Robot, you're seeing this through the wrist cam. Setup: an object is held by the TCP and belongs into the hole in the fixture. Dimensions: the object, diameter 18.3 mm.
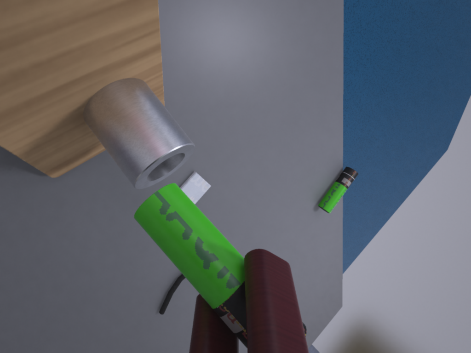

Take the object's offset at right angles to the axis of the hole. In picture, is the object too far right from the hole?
No
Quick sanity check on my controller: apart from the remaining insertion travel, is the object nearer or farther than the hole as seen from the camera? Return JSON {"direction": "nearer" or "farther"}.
{"direction": "nearer"}
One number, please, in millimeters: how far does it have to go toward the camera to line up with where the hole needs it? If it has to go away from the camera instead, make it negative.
-13.2 mm
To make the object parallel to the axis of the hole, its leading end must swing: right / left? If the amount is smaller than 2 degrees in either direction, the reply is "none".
right
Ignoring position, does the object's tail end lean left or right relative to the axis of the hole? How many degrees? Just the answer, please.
5 degrees right
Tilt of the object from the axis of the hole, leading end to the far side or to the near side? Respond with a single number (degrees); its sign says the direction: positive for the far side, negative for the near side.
4
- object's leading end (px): (155, 200)
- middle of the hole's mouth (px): (166, 167)
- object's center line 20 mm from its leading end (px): (193, 242)
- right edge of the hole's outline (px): (184, 154)
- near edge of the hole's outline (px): (163, 161)
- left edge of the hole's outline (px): (147, 180)
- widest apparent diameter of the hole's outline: 46 px
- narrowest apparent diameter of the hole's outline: 12 px
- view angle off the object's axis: 75 degrees
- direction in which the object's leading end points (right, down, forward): [-0.69, -0.72, 0.13]
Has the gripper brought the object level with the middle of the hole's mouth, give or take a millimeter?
no
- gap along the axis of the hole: 11.1 mm
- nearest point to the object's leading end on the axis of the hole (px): (182, 188)
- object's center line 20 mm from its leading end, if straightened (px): (189, 245)
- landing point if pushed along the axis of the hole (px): (136, 175)
